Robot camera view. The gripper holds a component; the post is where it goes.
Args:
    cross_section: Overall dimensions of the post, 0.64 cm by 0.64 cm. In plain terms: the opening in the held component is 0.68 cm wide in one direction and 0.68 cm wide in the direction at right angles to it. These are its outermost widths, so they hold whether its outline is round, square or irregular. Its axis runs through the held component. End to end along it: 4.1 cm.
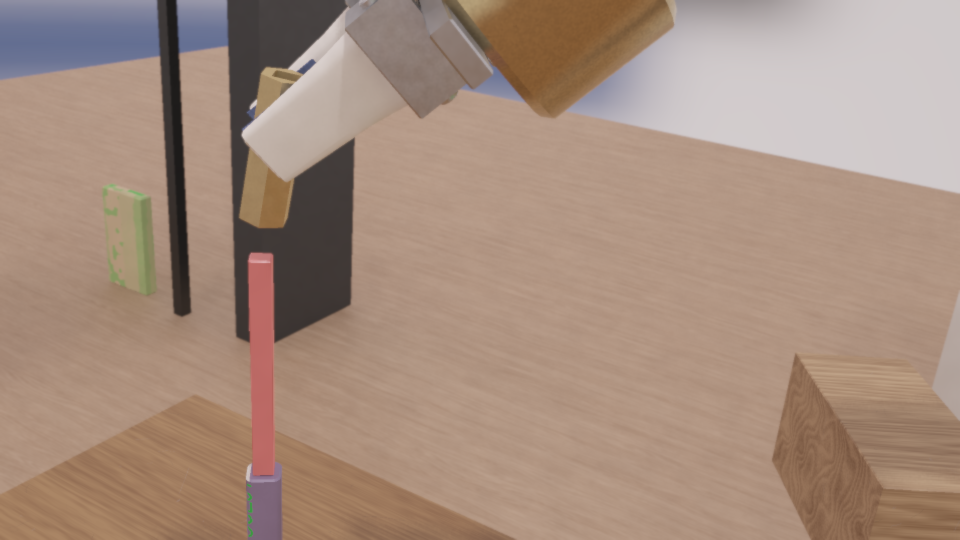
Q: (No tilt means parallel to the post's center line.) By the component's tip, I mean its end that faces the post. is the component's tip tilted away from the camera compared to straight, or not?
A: yes
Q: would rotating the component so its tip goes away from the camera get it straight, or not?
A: no
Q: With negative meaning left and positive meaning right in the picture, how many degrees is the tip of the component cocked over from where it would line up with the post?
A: -9°
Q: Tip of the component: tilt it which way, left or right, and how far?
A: 9° to the right
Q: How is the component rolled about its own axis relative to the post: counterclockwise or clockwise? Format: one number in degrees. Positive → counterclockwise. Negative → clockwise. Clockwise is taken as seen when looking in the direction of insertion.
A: -7
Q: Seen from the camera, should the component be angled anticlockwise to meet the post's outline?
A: Yes
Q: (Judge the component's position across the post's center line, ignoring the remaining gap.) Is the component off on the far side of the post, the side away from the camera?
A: Yes
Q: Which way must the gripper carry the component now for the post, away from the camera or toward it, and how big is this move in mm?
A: Toward the camera, 2.0 mm.
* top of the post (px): (260, 256)
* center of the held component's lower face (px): (263, 218)
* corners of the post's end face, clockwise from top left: (251, 253), (271, 253), (269, 260), (250, 260)
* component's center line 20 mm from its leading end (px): (274, 151)
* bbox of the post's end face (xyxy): [250, 253, 271, 260]
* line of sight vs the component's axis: 66 deg
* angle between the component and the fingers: 39 deg
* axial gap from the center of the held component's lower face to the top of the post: 10.6 mm
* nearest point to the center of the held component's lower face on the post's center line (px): (260, 221)
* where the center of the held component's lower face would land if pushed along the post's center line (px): (263, 254)
